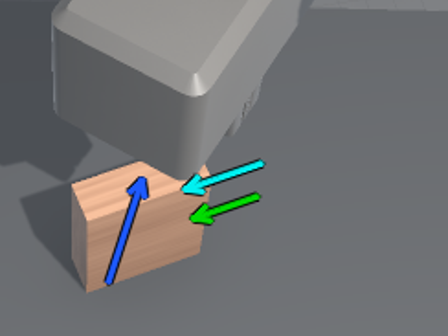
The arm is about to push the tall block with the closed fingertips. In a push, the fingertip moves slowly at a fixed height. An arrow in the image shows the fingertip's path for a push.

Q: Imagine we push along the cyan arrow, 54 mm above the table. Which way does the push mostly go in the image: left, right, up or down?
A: left

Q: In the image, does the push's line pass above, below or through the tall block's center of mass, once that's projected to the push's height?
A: Through it

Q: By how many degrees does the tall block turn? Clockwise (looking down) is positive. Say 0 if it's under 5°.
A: 0
